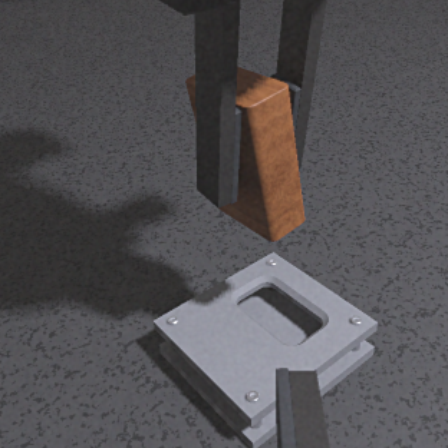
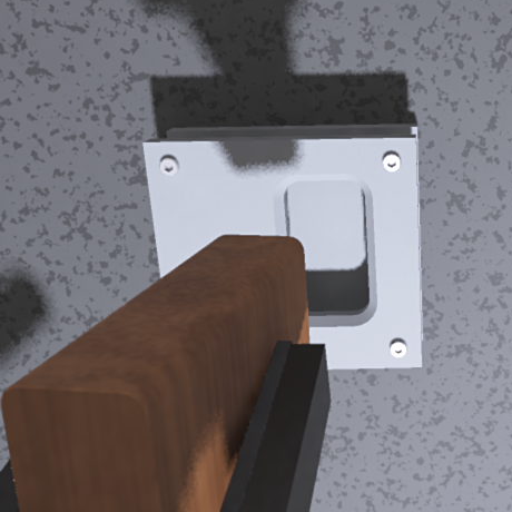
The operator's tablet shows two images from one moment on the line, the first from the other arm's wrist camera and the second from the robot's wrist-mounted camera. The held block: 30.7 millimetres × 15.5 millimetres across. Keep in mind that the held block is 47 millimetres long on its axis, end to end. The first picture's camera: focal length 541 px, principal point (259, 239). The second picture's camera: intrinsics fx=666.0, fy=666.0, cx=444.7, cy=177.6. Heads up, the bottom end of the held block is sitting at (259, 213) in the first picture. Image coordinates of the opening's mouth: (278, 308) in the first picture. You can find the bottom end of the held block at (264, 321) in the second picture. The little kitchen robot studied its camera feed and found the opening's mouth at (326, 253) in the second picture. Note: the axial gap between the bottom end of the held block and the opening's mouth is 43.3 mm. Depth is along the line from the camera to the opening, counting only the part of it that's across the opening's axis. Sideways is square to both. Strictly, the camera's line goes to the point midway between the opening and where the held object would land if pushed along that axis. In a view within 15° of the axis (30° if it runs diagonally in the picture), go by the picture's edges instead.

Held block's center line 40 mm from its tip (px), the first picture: (238, 105)
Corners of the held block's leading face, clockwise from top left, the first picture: (214, 206), (248, 186), (308, 219), (273, 244)
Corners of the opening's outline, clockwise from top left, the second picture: (280, 183), (363, 182), (369, 318), (291, 320)
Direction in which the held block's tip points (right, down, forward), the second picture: [0.11, -0.23, 0.97]
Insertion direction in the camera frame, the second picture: [-0.01, -0.25, 0.97]
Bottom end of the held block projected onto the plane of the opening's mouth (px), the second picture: (311, 235)
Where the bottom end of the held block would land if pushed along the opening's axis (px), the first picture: (264, 306)
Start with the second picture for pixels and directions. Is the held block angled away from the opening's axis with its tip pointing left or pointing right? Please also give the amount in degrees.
Right, 7°
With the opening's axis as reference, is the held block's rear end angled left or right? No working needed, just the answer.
Left
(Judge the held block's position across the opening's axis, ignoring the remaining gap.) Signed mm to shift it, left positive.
-5.0 mm
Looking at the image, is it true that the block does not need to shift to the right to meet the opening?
No
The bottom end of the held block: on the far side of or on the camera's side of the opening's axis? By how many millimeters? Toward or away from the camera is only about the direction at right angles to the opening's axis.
Camera's side, 2.5 mm
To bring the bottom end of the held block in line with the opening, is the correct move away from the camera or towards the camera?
Away
